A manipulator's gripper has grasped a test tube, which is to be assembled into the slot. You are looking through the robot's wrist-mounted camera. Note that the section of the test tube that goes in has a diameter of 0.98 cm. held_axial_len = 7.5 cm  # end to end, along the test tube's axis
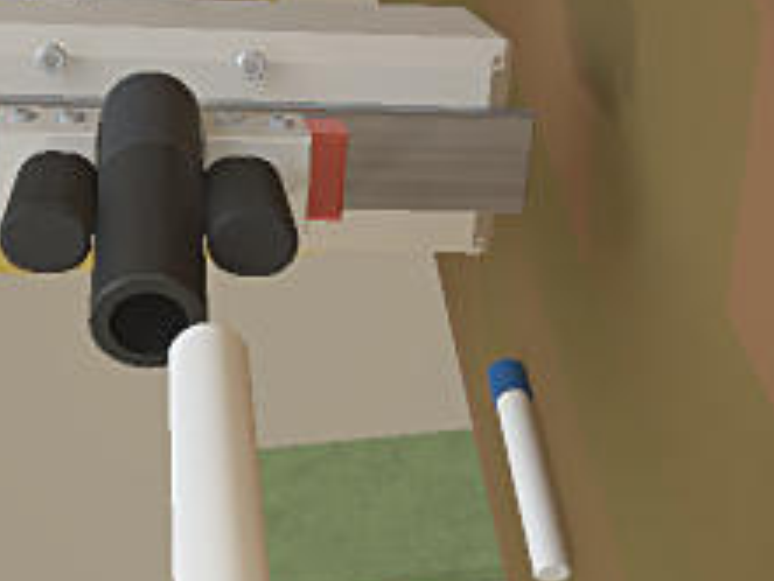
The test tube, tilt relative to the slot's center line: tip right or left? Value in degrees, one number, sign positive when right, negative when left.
-0.6

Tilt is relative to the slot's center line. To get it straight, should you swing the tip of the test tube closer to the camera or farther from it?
farther

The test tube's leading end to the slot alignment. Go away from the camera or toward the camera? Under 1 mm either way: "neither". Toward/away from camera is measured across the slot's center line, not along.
away

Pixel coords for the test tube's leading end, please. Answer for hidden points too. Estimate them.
[208, 350]

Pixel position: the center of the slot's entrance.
[148, 324]

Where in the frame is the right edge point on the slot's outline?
[188, 323]

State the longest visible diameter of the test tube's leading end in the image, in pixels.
71 px

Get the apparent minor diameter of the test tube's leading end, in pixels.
53 px

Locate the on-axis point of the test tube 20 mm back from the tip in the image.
[215, 468]

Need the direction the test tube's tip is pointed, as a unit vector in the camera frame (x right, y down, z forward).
[-0.06, -0.64, 0.77]

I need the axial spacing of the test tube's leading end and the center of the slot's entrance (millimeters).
11.7 mm

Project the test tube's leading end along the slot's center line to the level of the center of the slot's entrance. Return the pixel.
[206, 293]

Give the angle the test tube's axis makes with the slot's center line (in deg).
2.1°
